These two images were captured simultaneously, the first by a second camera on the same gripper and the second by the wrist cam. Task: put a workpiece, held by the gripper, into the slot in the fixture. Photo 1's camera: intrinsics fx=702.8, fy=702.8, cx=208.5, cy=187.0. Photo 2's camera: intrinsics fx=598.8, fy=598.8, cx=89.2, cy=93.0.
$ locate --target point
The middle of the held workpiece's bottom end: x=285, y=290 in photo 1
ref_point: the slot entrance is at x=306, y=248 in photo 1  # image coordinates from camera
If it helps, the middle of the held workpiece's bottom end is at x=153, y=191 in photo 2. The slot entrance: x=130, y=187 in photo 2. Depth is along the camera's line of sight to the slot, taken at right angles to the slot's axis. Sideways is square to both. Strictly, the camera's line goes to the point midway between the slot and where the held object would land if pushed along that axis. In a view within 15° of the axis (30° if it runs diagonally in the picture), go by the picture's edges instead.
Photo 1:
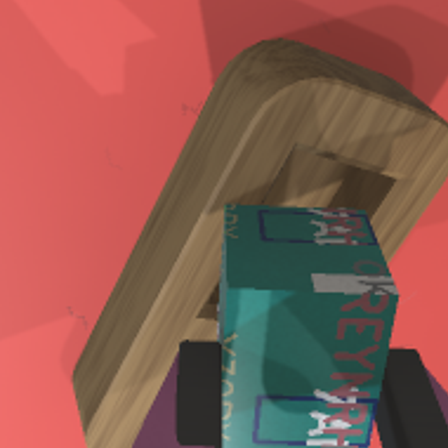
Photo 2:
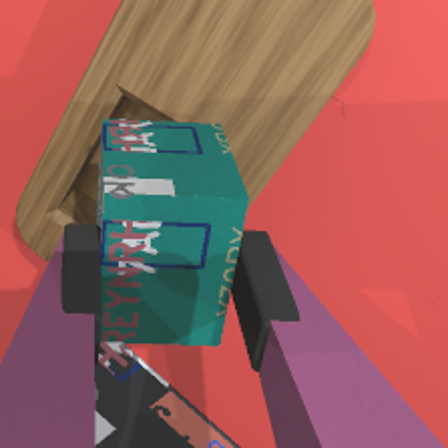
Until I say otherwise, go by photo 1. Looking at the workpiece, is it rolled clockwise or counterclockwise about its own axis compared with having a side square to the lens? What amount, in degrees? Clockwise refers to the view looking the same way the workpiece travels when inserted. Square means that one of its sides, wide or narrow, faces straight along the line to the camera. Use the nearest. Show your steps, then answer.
Across its leading end, its midline runs from x=219, y=288 to x=351, y=293
Square to the camera, that would run from x=220, y=300 to x=351, y=281
So it's rolled about 13° clockwise
=> clockwise, 13°
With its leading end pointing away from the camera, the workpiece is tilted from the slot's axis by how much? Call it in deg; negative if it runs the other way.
17
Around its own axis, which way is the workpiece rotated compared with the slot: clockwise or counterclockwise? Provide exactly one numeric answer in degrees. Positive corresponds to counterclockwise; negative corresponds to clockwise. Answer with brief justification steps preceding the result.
Across its leading end, its midline runs from x=219, y=288 to x=351, y=293
Matched to the slot, that would run from x=226, y=266 to x=342, y=314
So it's rolled about 23° counterclockwise
=> 23
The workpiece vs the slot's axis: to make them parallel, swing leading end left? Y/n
yes
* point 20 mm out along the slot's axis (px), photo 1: x=360, y=326
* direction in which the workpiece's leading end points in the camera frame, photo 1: [0.01, -0.45, 0.89]
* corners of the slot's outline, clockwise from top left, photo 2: x=119, y=96, x=218, y=157, x=141, y=270, x=54, y=213
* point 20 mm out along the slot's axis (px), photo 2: x=101, y=232
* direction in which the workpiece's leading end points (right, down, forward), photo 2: [0.01, -0.45, 0.89]
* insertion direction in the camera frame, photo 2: [0.33, -0.29, 0.90]
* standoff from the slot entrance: 6.1 mm
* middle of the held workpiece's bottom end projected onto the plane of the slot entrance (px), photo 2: x=160, y=179
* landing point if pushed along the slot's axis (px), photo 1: x=271, y=268
